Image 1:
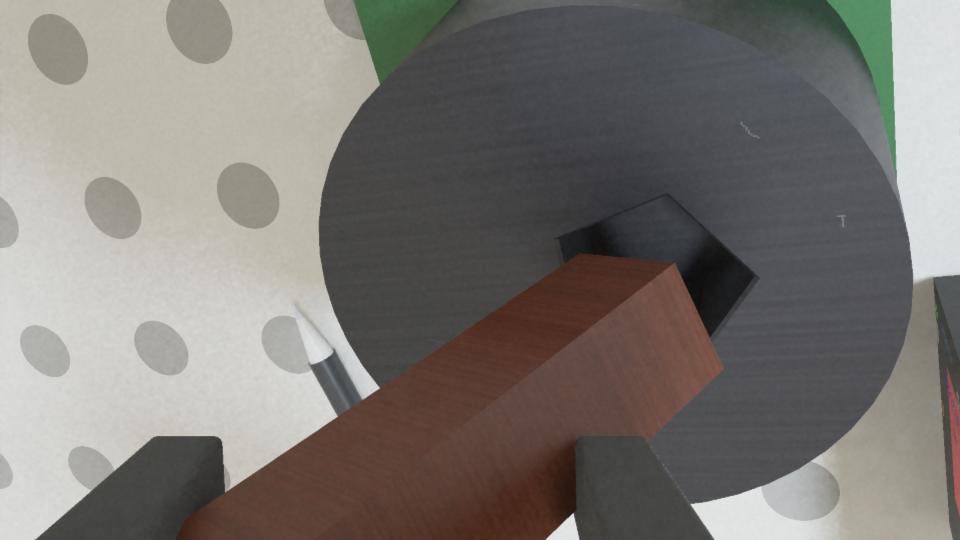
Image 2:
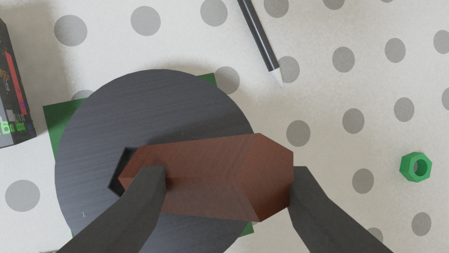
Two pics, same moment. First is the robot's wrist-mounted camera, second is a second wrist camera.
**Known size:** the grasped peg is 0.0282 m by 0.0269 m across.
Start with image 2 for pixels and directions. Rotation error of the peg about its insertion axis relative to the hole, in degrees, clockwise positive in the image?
+15
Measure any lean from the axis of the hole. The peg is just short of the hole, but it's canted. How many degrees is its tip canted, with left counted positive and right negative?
+26°
